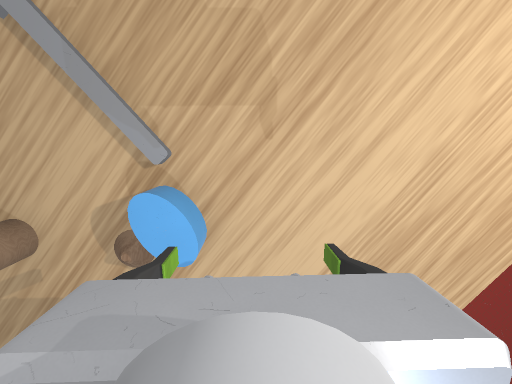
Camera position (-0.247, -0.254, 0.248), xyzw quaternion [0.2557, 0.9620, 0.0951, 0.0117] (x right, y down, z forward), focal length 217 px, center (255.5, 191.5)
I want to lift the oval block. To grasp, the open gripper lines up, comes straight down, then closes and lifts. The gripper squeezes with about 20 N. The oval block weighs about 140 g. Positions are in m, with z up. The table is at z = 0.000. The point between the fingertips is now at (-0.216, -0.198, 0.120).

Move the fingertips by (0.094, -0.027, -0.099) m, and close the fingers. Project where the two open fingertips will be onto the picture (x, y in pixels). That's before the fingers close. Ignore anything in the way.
(121, 232) and (206, 231)

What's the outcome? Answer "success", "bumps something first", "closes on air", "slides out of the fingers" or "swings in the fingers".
success

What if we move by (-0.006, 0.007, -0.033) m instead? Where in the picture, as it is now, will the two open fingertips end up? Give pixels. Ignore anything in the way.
(203, 238) and (320, 236)

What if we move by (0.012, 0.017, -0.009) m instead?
(180, 277) and (314, 273)

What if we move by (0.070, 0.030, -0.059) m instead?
(153, 286) and (251, 283)

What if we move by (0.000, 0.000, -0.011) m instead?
(183, 247) and (318, 244)

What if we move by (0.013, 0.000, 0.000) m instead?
(161, 264) and (306, 261)

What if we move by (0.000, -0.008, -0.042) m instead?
(189, 222) and (302, 220)

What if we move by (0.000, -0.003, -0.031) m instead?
(188, 232) and (308, 230)

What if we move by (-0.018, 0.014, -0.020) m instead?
(218, 246) and (345, 243)
